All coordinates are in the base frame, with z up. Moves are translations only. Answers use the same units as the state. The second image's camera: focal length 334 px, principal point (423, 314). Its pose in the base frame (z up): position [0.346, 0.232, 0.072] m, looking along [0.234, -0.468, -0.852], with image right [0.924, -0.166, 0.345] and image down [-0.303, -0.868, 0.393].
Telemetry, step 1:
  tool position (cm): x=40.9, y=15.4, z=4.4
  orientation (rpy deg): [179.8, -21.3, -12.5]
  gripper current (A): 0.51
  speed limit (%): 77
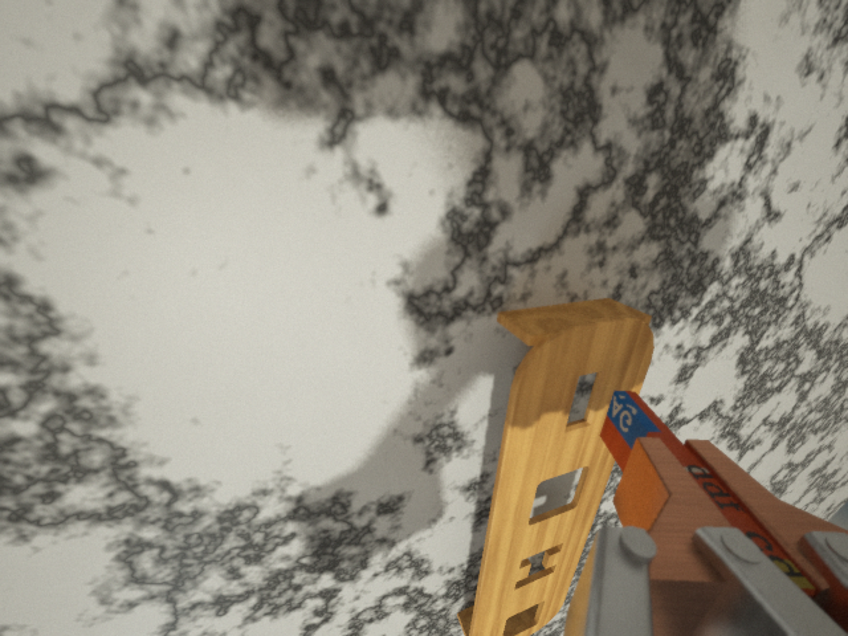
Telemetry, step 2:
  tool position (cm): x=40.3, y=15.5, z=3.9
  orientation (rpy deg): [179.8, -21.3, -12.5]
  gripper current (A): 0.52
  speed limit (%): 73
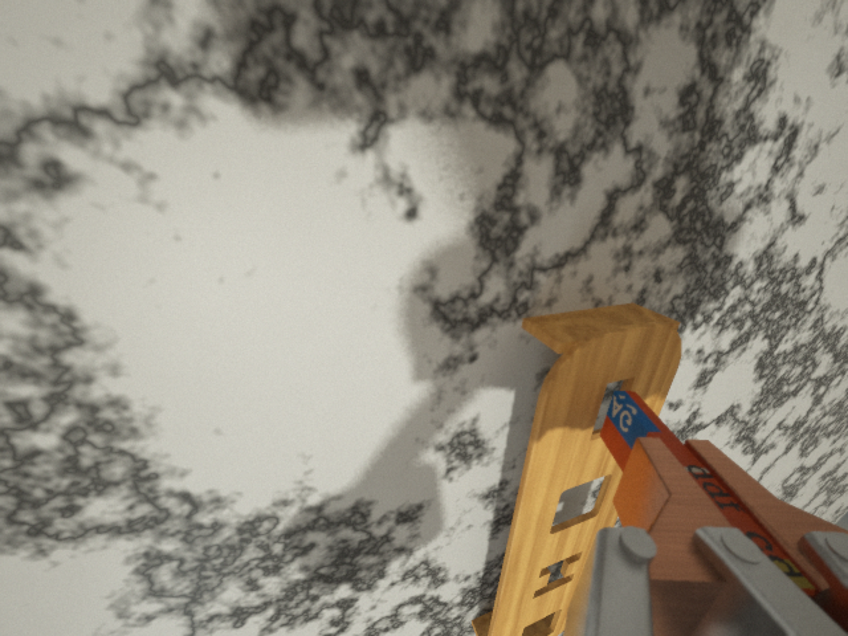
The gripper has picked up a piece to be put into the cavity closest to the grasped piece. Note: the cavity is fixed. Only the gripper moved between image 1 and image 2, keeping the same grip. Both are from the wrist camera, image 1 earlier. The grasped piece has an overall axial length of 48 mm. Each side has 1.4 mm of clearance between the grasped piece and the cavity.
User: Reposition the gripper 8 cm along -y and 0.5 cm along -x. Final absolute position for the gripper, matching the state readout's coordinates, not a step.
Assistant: x=39.8, y=7.5, z=3.9
